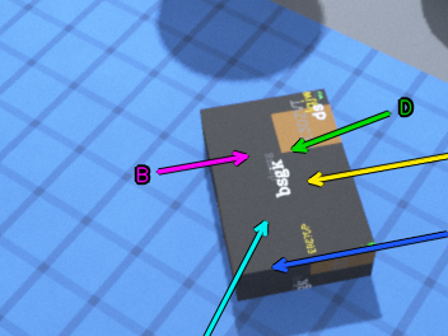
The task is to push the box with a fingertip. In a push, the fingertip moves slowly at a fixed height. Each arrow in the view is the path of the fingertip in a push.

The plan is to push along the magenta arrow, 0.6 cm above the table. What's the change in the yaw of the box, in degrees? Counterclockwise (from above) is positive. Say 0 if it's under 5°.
-28
